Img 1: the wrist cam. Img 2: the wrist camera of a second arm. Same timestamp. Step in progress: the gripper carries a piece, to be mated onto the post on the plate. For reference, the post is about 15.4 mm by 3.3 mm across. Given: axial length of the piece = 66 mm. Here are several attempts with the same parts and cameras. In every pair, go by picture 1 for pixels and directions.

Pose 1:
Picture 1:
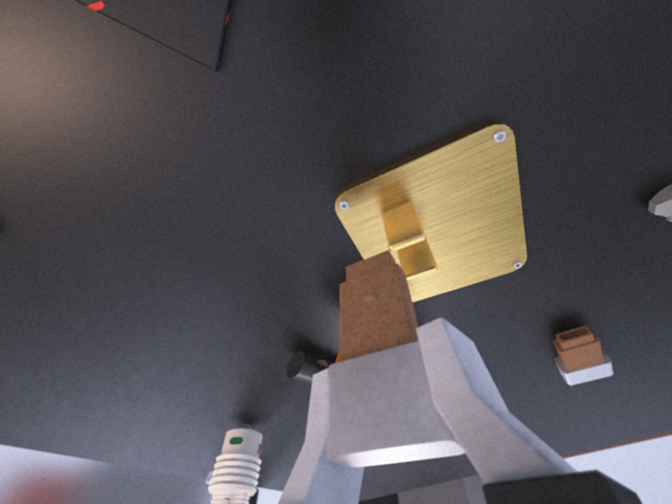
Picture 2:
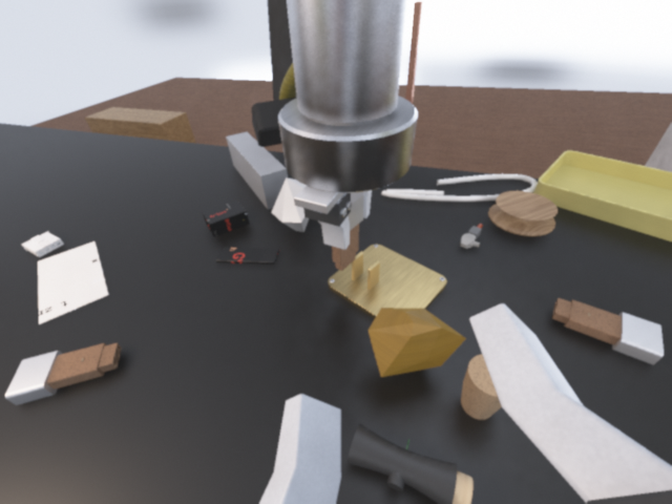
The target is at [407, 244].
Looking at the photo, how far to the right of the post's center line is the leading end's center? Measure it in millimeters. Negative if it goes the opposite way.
-16.3
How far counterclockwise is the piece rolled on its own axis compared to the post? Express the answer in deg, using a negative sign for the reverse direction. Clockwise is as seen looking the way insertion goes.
3
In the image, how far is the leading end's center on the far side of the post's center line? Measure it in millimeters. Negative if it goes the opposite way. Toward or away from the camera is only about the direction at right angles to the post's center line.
3.9
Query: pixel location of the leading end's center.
[370, 263]

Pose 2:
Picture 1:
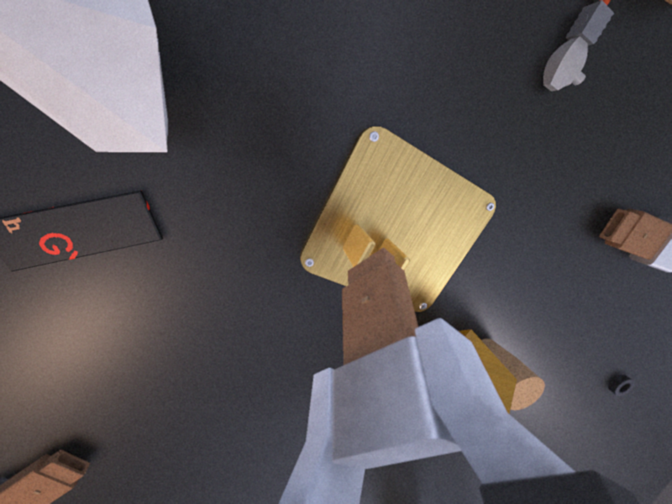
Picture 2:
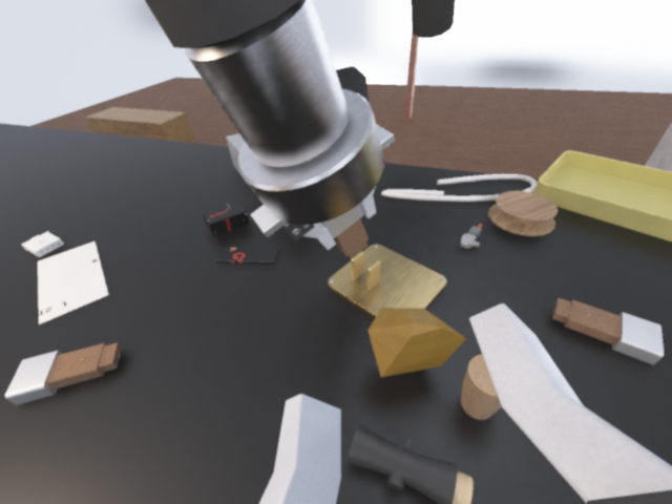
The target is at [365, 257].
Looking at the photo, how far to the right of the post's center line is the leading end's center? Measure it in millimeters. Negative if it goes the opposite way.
0.0
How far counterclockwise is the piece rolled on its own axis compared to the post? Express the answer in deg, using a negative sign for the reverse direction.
-16
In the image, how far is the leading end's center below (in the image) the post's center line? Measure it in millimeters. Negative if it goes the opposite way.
-0.2
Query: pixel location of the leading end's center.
[370, 263]
